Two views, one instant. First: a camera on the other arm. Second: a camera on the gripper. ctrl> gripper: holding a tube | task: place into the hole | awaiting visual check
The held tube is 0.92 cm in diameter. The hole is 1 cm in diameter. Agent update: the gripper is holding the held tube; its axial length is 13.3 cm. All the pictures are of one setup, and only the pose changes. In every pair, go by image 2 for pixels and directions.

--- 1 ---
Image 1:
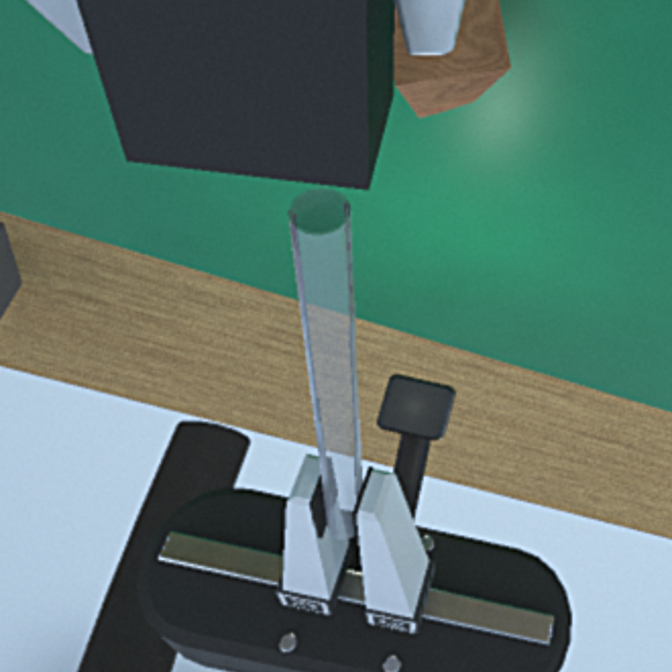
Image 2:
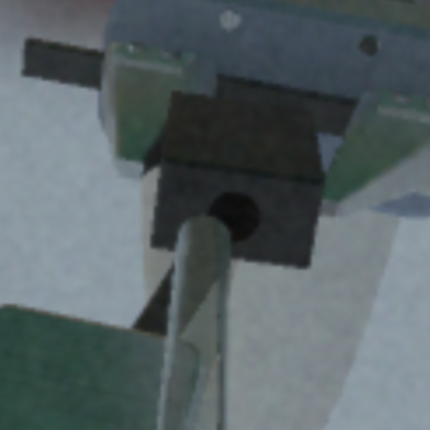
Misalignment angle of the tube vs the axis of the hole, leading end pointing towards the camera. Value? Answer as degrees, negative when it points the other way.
0
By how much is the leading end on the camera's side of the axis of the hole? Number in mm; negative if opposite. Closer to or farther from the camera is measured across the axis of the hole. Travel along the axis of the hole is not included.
1.3
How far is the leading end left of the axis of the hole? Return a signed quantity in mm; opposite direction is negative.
5.3

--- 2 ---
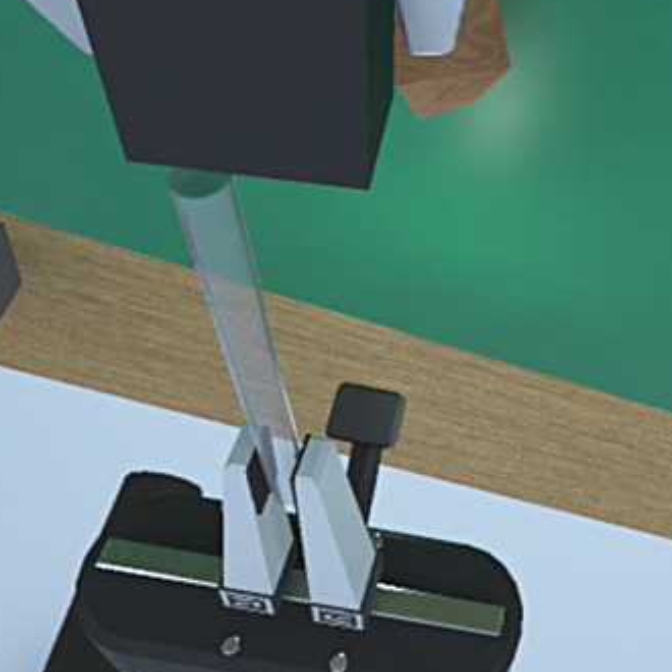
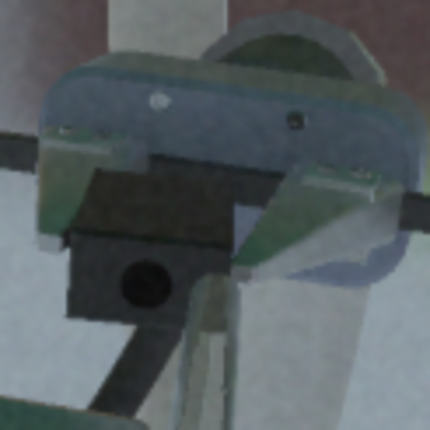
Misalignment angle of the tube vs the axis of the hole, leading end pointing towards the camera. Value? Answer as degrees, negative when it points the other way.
-2
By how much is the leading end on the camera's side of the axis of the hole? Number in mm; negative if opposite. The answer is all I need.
4.1
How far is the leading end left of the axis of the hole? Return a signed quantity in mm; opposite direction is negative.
-13.1

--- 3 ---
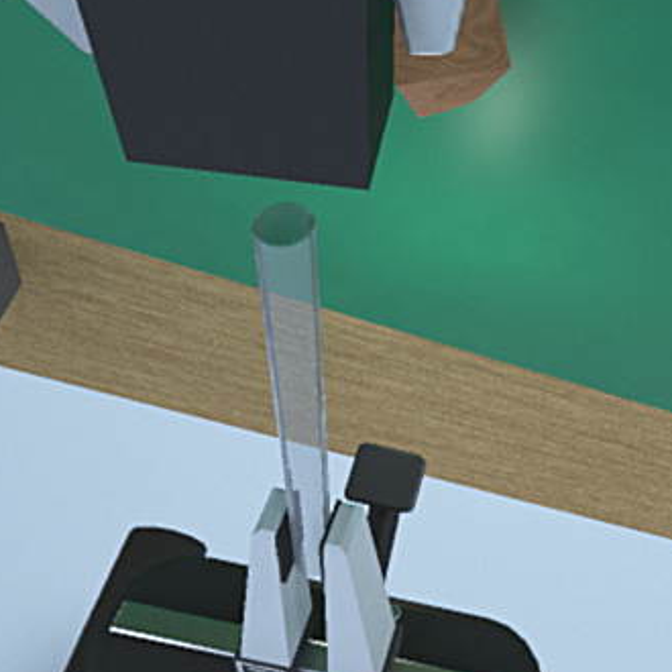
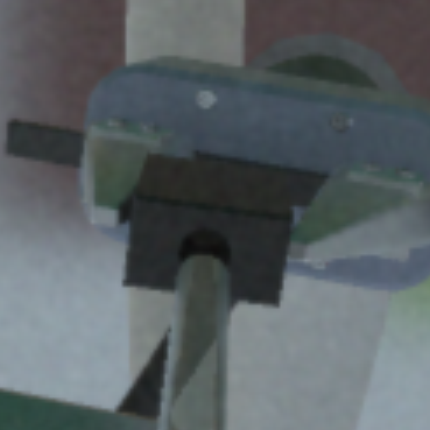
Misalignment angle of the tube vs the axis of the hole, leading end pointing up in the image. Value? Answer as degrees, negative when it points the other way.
3
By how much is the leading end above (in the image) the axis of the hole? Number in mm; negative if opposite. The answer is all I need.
0.0
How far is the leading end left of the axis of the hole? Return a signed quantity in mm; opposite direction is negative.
0.0
